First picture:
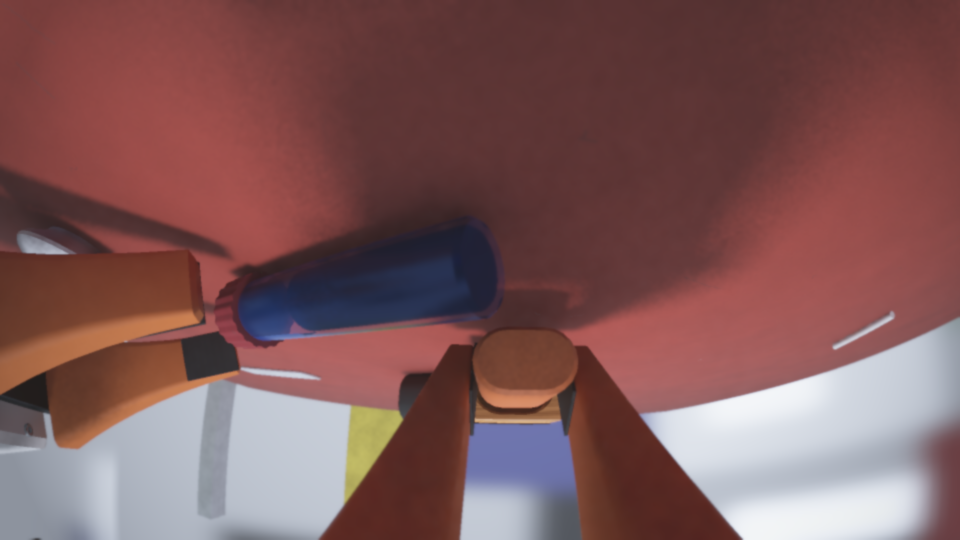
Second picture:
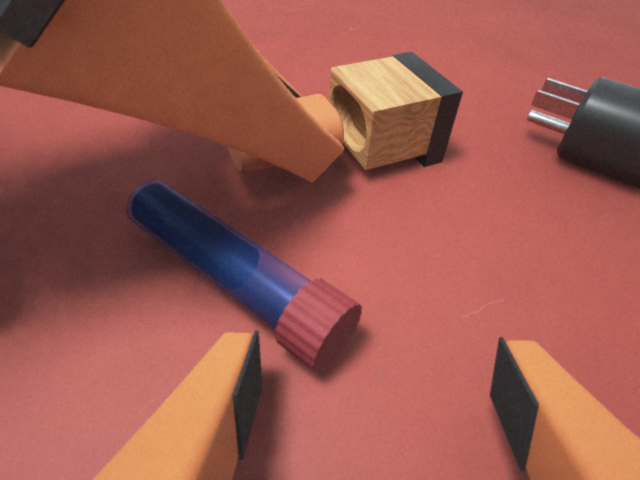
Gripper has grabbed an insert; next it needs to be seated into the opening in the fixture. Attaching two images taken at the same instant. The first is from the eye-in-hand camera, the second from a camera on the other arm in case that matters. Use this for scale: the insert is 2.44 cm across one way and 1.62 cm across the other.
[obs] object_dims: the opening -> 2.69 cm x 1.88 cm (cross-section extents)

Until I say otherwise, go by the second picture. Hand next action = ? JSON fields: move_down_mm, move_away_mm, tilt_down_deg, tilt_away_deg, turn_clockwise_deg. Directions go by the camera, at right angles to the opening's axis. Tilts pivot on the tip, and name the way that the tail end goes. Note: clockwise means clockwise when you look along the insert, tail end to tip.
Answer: {"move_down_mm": 0.3, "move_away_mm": -0.2, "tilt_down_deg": 0, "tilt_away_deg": 0, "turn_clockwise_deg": 0}
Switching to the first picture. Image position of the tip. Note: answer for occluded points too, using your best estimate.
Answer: [516, 383]
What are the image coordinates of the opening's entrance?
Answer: [513, 385]
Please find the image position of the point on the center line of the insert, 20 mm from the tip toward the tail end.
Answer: [520, 372]
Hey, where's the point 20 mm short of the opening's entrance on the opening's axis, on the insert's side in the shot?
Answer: [517, 376]
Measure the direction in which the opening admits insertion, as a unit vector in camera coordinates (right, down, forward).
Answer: [0.03, 0.43, 0.90]
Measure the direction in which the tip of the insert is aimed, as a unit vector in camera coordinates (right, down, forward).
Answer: [0.03, 0.44, 0.90]
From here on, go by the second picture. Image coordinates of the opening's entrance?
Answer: [347, 118]
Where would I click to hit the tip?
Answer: [330, 121]
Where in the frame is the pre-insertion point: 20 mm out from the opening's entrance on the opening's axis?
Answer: [297, 129]
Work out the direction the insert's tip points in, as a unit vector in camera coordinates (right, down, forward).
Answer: [0.90, -0.28, 0.32]
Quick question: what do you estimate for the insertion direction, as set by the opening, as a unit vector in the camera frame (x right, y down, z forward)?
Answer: [0.90, -0.28, 0.33]
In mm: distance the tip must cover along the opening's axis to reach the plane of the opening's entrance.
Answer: 7 mm
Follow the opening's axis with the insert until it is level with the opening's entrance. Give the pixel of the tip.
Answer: [347, 117]
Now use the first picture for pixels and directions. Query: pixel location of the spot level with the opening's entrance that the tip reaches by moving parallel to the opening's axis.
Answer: [514, 385]
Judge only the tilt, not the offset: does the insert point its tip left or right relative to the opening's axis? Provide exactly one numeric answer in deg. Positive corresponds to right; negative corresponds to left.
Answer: -0.2
